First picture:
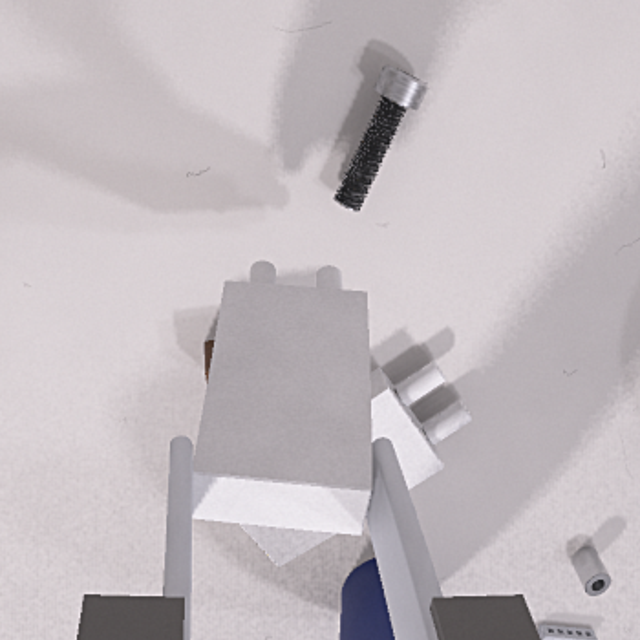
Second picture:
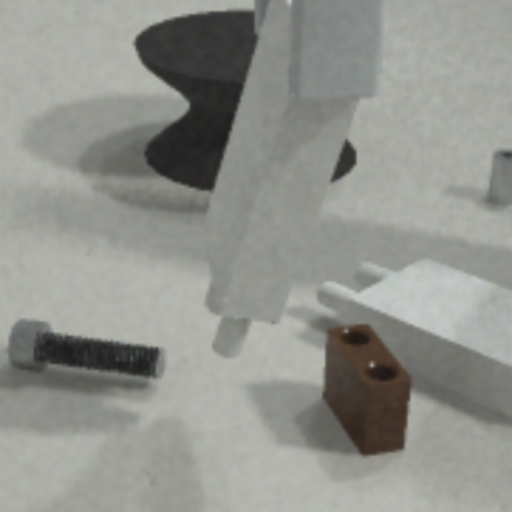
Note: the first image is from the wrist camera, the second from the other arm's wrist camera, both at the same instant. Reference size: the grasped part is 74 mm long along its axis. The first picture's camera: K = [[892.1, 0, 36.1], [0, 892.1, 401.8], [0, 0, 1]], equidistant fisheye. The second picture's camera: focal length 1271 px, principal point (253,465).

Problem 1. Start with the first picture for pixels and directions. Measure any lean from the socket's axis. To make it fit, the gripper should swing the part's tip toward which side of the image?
Left
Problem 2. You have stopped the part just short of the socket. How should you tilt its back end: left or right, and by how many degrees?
Right, 11°
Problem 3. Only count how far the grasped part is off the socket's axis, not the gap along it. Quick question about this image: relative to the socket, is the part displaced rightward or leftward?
It's displaced rightward.
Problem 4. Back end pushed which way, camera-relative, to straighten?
Toward the camera.
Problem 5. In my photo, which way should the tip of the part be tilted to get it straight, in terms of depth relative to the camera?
Away from the camera
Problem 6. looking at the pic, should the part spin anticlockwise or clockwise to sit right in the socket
anticlockwise
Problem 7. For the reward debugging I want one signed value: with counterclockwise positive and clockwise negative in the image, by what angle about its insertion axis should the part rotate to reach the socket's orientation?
8°
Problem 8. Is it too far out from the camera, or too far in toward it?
Too far in toward the camera, 29.6 mm.
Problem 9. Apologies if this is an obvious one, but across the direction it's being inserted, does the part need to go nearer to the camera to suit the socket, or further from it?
further
